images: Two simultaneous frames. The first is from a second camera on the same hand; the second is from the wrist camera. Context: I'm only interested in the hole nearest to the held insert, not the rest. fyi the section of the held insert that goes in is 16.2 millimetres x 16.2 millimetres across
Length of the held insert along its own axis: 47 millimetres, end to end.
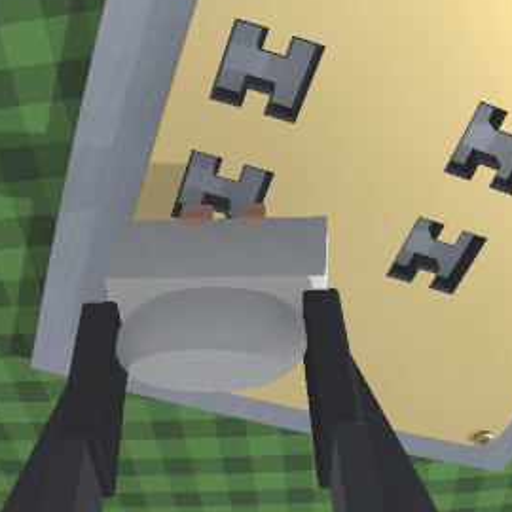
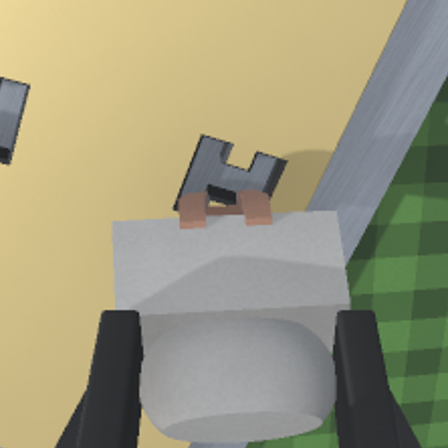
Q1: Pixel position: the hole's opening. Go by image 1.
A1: (221, 195)

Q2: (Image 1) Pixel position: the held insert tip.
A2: (227, 232)

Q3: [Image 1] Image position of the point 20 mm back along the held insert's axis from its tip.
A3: (220, 280)

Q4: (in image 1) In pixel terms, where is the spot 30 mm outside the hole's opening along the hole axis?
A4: (213, 283)

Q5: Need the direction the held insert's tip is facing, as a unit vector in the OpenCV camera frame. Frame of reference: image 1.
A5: [0.09, -0.51, 0.85]

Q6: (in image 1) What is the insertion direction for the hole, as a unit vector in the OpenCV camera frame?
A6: [0.06, -0.65, 0.76]

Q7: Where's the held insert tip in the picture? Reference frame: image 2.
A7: (222, 216)

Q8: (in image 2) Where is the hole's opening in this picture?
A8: (229, 185)

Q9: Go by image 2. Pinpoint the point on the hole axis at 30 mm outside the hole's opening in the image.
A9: (237, 272)

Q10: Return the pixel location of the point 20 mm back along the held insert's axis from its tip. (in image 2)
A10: (230, 293)

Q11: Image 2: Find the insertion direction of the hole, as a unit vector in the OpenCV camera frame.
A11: [-0.06, -0.62, 0.78]

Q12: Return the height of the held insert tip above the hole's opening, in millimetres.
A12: 12.8

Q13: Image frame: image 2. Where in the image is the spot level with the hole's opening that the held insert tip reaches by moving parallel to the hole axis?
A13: (219, 182)

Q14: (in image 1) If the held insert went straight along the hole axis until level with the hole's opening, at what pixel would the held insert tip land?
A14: (230, 197)

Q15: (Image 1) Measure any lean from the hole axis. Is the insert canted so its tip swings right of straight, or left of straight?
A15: Right

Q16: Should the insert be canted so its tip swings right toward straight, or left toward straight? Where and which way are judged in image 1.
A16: Left

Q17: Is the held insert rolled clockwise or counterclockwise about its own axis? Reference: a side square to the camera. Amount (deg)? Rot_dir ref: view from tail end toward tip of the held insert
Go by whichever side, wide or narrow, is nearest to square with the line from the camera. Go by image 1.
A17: 11° counterclockwise

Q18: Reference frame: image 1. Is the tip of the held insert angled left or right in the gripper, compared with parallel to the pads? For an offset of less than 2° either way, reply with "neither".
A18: Right

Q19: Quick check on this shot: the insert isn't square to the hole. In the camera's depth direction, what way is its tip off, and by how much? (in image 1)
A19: Away from the camera, 9°

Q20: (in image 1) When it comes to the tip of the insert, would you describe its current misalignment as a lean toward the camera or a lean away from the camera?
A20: Away

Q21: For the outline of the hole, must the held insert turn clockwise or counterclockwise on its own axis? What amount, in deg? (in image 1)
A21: 21° clockwise

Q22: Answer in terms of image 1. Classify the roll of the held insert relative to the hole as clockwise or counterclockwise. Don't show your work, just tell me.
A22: Counterclockwise
